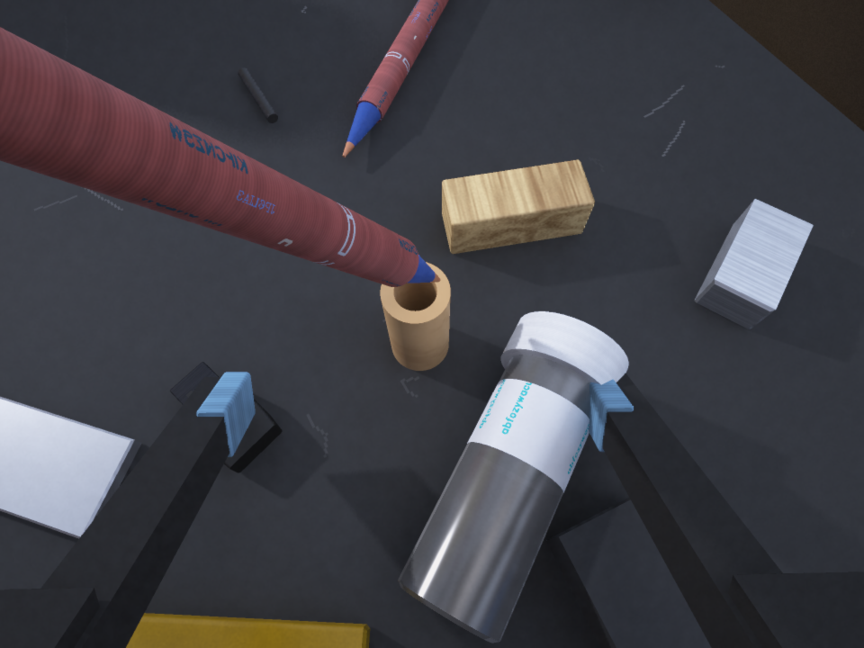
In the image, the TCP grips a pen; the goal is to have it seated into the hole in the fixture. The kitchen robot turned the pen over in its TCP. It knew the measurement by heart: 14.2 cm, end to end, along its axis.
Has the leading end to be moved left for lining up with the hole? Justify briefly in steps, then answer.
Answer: Leading end at [438, 279], hole at [415, 291]
Gap along the axis ≈ 5.5 mm
Pushed straight in, it lands at [438, 290]
Its miss has a component of 23.2 px right
Scale that way ≈ 4.03 px/mm
Offset = 23.2 / 4.03 = 5.8 mm
Final answer: Yes

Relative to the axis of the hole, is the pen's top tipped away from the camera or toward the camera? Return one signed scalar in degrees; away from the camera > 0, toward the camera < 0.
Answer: -17

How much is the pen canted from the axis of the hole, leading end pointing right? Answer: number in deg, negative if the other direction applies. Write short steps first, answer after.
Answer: Leading end at [438, 279]
50 mm back along its center line: [312, 226]
If it were straight, that would be at [437, 125]
The difference has a component of 130.2 px left
At about 6.4 px/mm, that's 130.2 / 6.4 = 20.3 mm
Its top leans asin(20.3 / 50) = 24° that way, so its leading end points right
Final answer: 24
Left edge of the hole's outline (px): [393, 292]
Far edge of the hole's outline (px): [414, 272]
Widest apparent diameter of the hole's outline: 44 px
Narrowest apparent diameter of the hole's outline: 38 px
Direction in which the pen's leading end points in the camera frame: [0.41, 0.09, 0.91]
